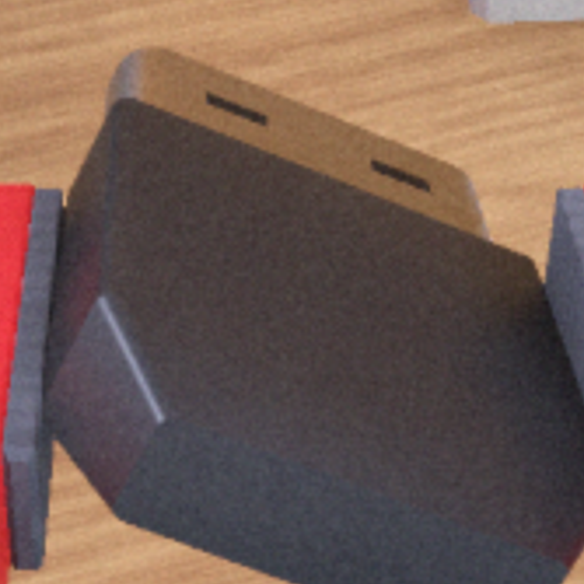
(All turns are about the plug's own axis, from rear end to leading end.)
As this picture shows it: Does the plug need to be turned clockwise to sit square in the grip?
no
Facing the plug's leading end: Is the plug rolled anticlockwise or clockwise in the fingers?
anticlockwise
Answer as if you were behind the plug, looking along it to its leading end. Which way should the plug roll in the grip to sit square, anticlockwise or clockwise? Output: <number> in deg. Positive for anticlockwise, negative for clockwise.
25
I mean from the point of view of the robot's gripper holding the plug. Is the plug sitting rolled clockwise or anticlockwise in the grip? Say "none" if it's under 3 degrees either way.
clockwise
